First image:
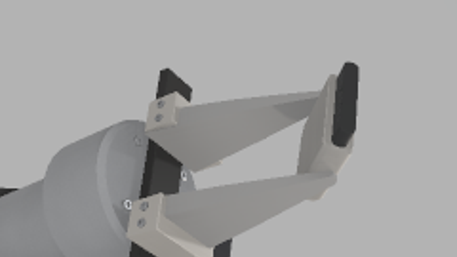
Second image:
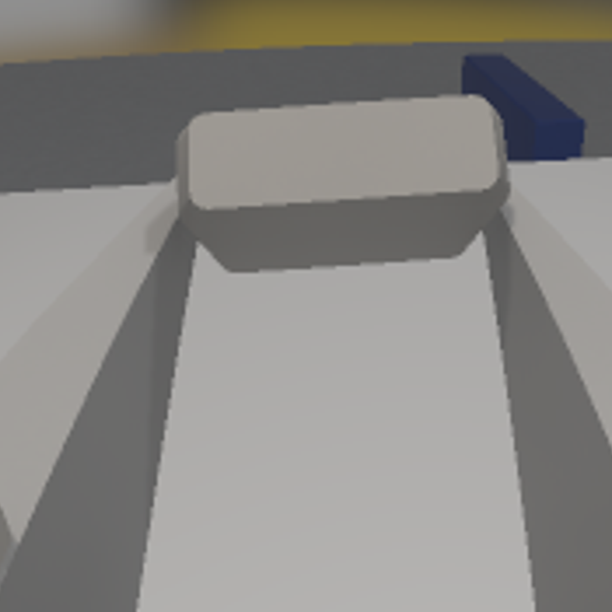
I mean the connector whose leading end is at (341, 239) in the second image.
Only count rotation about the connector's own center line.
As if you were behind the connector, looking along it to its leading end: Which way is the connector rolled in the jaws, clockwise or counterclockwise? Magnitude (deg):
Counterclockwise, 5 degrees
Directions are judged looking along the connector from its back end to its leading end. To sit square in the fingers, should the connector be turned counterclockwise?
No
